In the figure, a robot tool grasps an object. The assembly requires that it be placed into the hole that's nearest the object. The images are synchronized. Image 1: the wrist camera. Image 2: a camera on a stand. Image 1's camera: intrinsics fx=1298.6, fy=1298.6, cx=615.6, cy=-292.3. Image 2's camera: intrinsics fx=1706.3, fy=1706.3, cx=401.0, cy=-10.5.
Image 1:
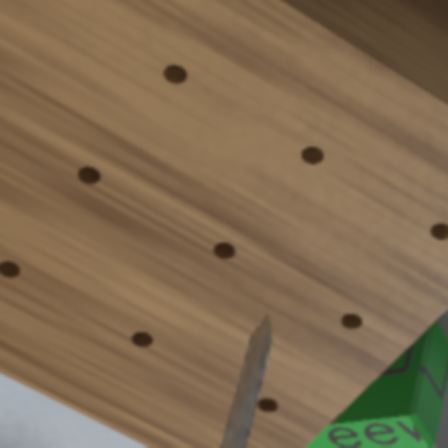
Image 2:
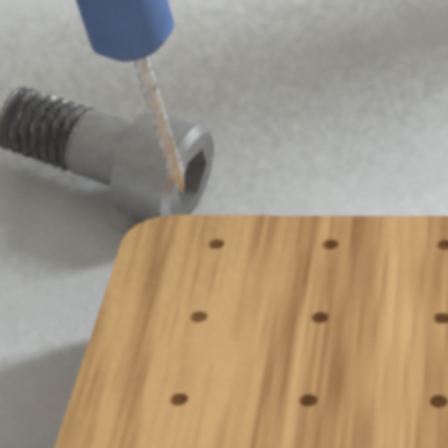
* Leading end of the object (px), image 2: [182, 191]
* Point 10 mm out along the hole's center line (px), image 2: [192, 259]
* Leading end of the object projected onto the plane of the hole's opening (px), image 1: [312, 152]
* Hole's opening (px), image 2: [198, 316]
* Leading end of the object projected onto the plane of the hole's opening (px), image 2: [196, 317]
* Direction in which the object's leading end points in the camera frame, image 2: [0.19, 0.85, 0.49]
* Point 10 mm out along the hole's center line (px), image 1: [293, 225]
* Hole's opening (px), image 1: [312, 155]
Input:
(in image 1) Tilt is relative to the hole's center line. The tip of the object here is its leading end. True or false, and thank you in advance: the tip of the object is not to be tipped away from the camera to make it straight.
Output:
True
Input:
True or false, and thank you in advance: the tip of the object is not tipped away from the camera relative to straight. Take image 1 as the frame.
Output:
False
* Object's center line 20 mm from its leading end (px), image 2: [144, 70]
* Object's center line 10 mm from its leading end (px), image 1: [246, 397]
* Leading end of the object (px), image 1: [267, 315]
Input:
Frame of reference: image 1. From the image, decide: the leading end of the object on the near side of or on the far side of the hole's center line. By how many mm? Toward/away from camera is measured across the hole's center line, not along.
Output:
0 mm
